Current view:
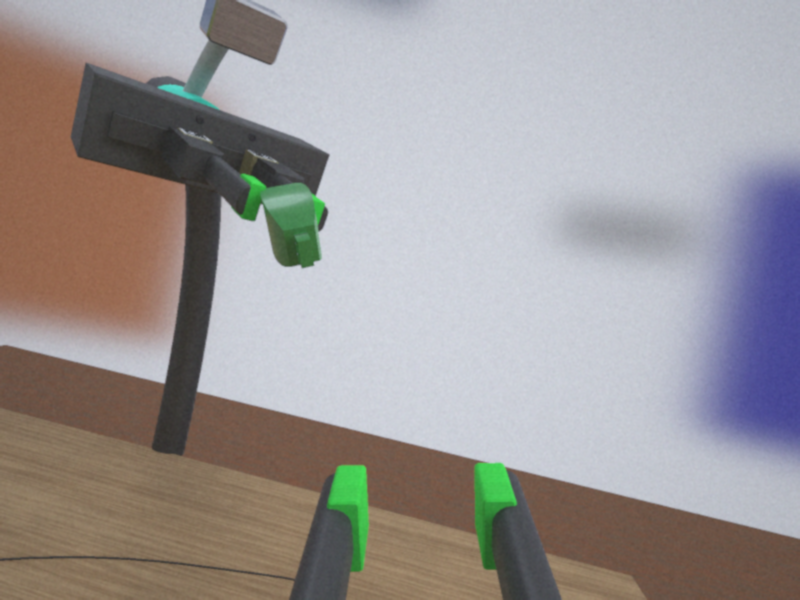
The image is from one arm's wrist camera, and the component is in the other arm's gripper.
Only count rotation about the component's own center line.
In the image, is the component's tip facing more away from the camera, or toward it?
Toward

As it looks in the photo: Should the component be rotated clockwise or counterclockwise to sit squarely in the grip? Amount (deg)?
Clockwise, 29.9°
